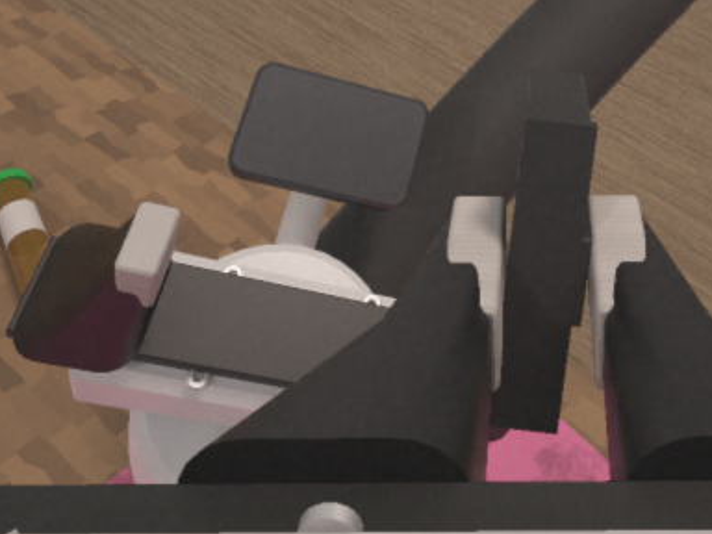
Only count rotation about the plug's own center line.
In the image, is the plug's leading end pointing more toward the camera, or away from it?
Away
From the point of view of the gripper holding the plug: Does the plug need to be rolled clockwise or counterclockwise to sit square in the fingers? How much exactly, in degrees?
Counterclockwise, 7°
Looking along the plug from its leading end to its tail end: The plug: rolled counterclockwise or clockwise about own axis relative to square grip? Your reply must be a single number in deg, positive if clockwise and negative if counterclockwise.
-7
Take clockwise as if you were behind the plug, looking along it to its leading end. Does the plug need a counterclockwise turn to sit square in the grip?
Yes
